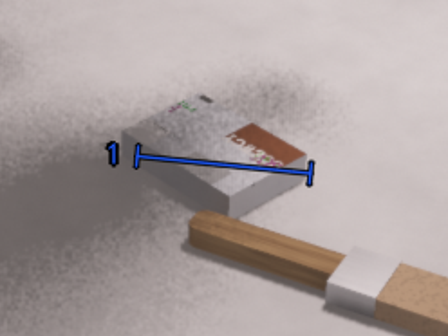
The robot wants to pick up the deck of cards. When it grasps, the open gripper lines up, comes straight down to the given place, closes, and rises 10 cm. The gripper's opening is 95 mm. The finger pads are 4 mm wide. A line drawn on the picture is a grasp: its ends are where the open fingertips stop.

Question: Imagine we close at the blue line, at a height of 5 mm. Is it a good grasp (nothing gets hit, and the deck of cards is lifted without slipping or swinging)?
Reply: No.
